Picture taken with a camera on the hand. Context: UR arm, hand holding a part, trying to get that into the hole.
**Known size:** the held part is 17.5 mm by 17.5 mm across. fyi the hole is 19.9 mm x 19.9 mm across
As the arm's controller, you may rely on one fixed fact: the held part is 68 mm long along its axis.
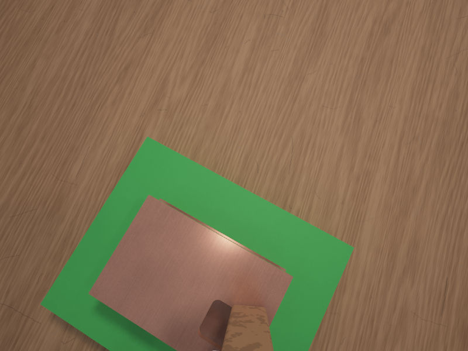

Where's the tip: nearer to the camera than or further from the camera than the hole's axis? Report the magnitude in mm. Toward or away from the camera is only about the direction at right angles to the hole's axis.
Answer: Nearer, 2 mm
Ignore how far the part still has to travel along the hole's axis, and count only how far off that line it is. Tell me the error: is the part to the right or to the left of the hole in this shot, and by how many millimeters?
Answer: To the right, 13 millimeters
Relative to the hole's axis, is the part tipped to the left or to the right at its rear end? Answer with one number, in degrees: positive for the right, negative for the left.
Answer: -3
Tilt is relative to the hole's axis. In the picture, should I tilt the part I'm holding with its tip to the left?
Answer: Yes
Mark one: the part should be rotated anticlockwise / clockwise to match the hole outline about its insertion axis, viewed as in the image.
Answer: clockwise
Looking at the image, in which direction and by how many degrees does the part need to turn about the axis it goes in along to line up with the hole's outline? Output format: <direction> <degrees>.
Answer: clockwise 25
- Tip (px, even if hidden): (248, 324)
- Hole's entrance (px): (222, 326)
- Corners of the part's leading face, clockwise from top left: (232, 305), (265, 308), (264, 344), (230, 341)
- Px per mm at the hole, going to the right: 2.0
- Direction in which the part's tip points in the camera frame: [0.07, 0.21, 0.98]
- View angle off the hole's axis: 21°
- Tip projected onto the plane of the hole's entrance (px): (248, 323)
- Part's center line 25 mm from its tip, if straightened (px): (250, 349)
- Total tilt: 3°
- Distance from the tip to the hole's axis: 13 mm
